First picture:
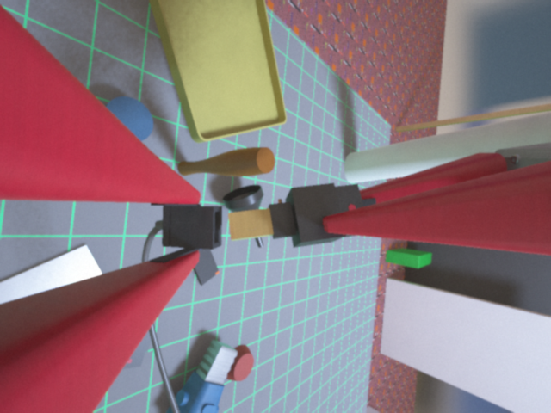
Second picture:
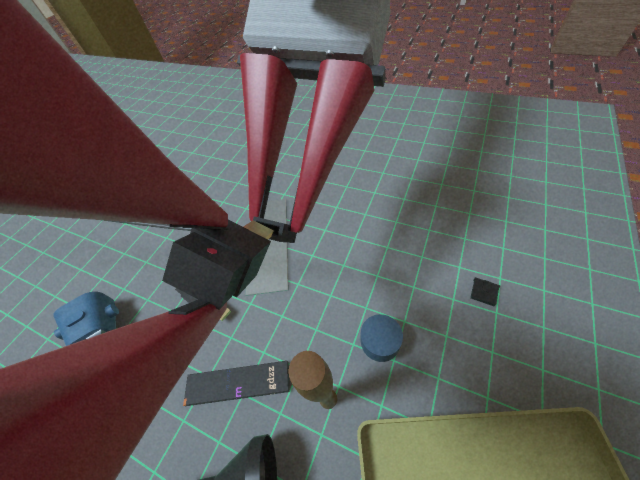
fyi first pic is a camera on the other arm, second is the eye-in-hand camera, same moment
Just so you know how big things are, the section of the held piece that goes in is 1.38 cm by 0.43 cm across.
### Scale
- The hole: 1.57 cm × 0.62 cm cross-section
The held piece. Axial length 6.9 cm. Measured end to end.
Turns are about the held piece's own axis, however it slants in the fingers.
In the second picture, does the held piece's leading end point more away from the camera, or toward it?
Away
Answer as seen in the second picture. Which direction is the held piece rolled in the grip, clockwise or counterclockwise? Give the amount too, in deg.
Clockwise, 26.8°
